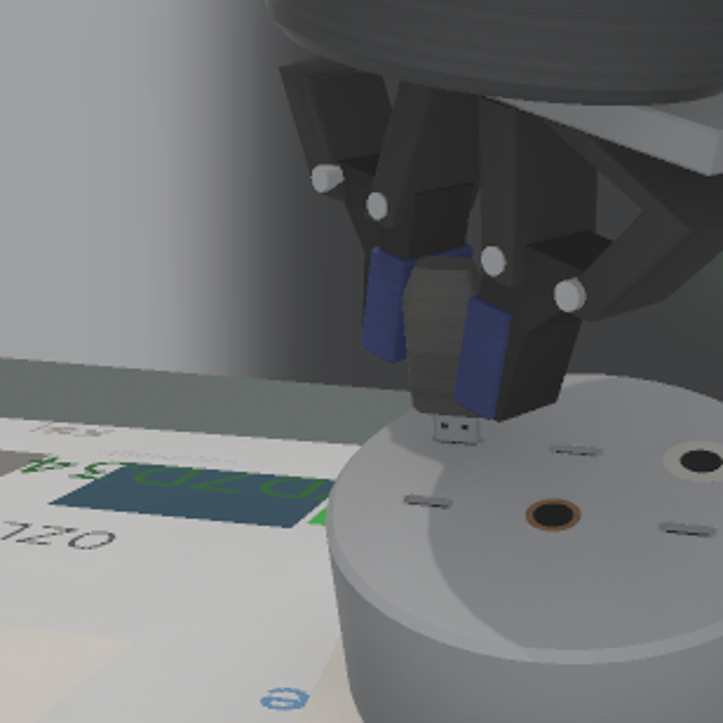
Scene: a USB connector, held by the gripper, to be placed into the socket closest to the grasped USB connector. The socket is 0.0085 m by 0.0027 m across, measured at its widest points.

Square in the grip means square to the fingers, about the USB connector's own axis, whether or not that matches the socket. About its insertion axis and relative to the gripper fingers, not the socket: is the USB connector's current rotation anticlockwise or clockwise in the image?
anticlockwise
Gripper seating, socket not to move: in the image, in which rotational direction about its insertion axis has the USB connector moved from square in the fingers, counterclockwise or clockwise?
Counterclockwise
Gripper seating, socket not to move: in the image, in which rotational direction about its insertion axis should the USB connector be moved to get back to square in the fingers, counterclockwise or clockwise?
Clockwise
